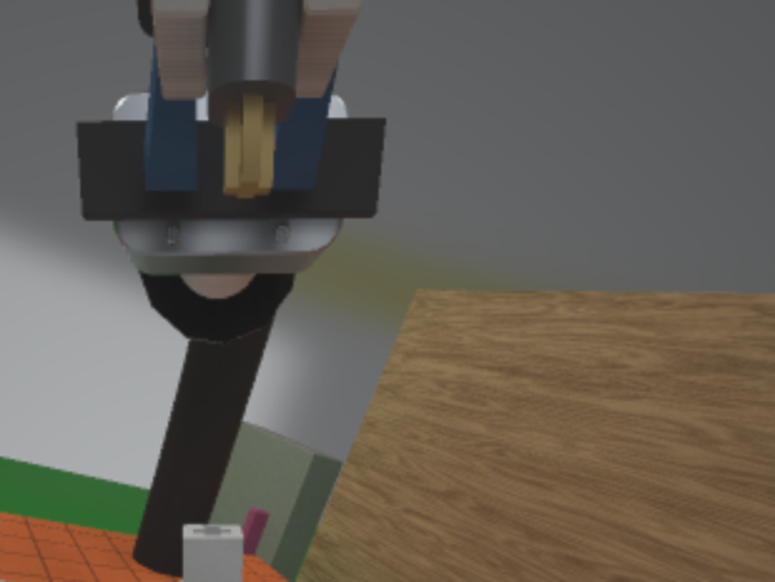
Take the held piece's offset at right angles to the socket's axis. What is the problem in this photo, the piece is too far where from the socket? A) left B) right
B
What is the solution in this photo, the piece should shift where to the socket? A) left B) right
A
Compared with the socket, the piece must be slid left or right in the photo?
Left
